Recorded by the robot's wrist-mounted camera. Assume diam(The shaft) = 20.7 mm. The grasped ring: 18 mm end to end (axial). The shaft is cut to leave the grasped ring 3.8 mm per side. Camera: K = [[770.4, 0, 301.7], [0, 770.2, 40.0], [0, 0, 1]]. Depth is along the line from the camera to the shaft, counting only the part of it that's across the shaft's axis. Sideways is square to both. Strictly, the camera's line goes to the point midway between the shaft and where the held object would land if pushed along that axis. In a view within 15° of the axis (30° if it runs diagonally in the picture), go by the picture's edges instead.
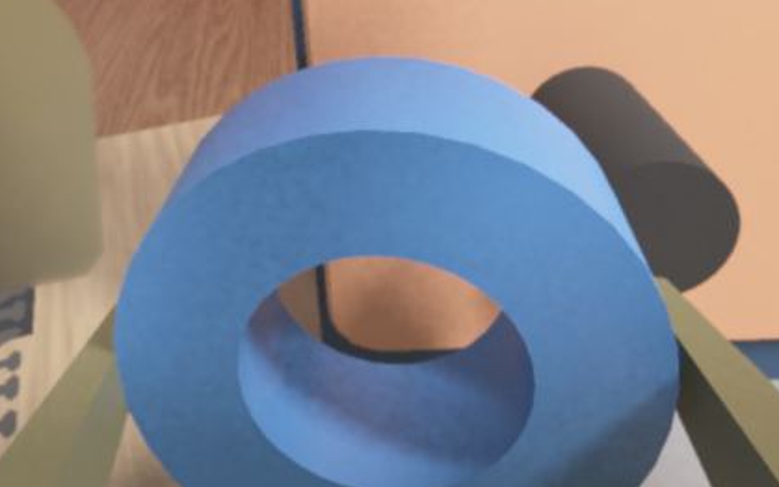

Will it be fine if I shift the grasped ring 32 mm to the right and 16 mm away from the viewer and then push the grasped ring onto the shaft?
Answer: Not yet. Tilt the grasped ring's tail end 4.6 degrees to the right, pivoting on its leading end. Then make that move, and push it straight on.
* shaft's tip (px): (658, 232)
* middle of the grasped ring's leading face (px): (388, 267)
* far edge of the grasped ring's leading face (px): (465, 437)
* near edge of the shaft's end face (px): (636, 166)
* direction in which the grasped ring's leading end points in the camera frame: [0.13, -0.33, 0.93]
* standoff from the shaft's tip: 12 mm
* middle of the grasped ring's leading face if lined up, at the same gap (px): (697, 290)
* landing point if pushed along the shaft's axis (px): (383, 213)
